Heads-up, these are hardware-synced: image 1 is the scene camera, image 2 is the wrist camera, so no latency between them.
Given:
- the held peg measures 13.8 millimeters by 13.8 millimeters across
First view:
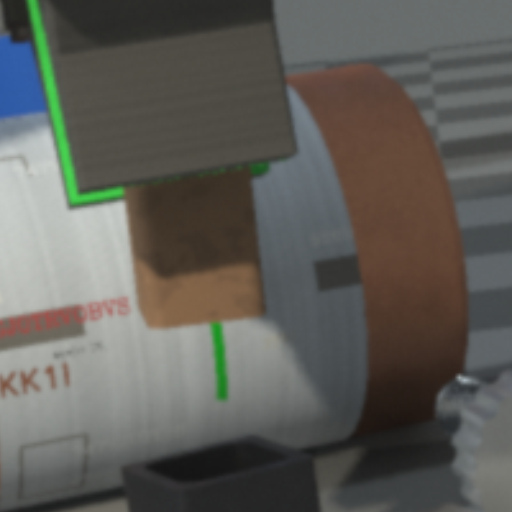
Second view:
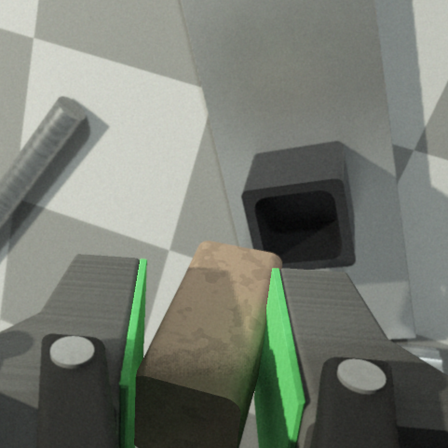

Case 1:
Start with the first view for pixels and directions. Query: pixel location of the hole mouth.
(216, 461)

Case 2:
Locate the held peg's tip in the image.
(201, 309)

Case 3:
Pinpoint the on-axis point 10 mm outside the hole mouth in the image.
(203, 382)

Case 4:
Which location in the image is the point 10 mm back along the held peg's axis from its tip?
(191, 225)

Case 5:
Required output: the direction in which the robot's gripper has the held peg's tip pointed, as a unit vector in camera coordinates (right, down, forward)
[0.06, 0.93, 0.37]

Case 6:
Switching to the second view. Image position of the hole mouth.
(298, 228)

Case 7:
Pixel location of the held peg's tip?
(236, 281)

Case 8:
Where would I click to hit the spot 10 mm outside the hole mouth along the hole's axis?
(294, 256)

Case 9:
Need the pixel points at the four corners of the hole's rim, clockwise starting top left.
(252, 199), (332, 188), (344, 258), (266, 265)

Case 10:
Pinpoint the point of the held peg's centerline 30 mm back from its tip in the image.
(187, 414)

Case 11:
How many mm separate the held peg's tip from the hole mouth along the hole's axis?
20.3 mm

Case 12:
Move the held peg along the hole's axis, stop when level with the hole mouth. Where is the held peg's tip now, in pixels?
(251, 223)

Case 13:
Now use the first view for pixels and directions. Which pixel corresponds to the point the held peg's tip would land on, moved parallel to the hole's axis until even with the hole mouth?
(228, 477)

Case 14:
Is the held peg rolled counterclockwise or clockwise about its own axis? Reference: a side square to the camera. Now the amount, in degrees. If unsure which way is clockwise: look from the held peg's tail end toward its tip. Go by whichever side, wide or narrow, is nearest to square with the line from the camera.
counterclockwise, 6 degrees

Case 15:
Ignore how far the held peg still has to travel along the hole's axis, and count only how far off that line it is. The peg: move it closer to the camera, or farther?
Farther

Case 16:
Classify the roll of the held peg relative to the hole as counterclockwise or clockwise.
clockwise

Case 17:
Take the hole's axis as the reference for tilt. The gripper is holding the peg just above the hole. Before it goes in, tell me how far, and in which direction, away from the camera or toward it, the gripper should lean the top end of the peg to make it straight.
4 degrees, away from the camera

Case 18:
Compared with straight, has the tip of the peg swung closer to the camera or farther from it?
farther
